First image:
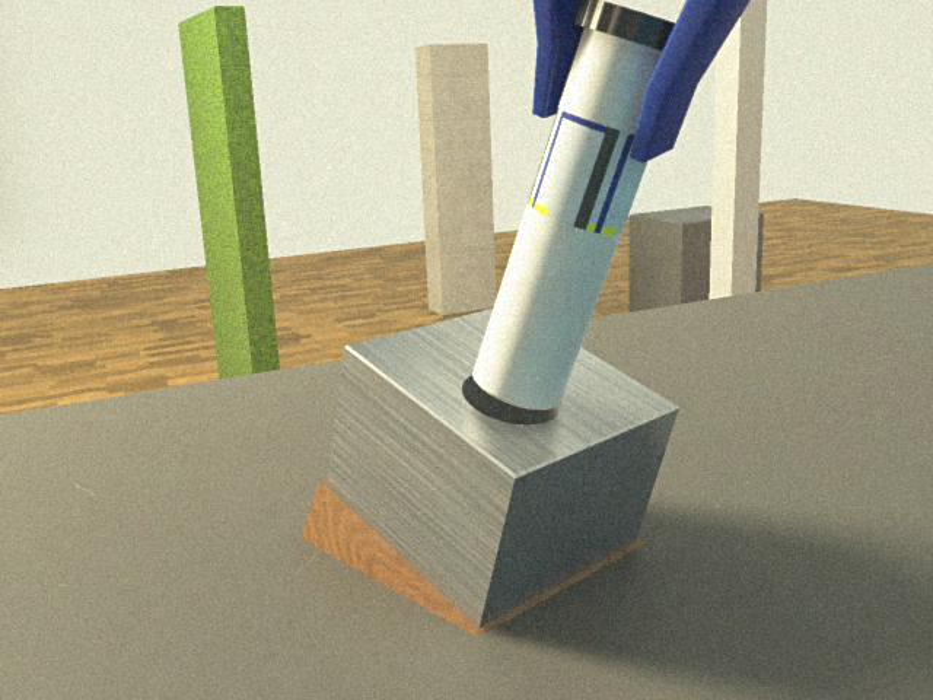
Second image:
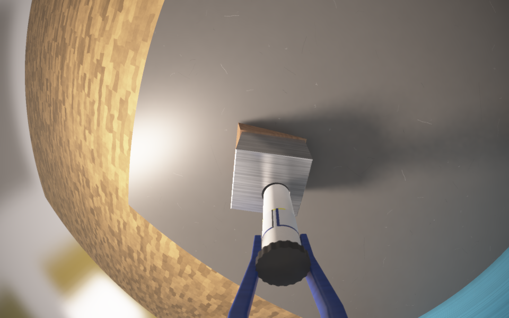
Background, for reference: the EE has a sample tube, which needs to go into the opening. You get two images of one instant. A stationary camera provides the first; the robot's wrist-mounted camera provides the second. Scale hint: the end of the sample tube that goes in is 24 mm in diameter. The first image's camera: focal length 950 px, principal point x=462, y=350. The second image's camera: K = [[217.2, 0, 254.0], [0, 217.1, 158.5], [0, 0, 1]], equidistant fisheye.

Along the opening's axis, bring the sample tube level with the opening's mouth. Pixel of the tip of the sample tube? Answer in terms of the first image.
x=514, y=397
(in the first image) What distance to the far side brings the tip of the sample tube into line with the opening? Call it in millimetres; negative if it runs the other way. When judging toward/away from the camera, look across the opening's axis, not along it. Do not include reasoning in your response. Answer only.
+0.1
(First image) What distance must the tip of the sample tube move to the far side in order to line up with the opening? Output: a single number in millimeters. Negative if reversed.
+0.1
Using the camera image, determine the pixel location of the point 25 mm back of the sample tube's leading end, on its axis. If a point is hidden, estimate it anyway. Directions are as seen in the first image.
x=546, y=302
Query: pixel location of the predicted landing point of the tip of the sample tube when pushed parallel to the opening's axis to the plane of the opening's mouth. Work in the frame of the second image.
x=276, y=194
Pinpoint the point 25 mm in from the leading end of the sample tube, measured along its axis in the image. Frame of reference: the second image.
x=277, y=208
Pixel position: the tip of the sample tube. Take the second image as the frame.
x=276, y=195
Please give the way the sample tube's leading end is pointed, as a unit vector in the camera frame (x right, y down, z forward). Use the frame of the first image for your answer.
[-0.28, 0.90, 0.33]
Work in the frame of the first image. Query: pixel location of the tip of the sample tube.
x=516, y=390
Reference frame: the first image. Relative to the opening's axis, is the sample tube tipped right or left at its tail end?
Right
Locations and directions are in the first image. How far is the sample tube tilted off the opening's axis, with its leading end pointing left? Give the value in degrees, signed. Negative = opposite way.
+6
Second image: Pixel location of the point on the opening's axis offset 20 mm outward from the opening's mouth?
x=276, y=207
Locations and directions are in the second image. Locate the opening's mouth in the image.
x=275, y=194
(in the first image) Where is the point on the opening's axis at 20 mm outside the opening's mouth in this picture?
x=526, y=329
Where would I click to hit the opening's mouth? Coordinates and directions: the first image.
x=511, y=396
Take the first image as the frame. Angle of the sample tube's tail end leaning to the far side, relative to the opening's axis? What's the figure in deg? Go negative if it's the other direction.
+9
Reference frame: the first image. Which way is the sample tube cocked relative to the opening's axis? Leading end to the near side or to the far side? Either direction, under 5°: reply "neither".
Near side
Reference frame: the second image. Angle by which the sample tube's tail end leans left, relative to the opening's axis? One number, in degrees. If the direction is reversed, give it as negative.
-1
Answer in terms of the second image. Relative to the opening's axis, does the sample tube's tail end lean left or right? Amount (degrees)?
Right, 1°
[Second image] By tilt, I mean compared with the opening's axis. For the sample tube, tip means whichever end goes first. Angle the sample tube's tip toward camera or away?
toward
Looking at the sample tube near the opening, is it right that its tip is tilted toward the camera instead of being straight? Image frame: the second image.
No
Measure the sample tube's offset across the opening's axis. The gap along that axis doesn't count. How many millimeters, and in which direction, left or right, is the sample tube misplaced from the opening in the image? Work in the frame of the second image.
0.7 mm, right
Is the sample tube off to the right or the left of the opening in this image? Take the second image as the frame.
The right
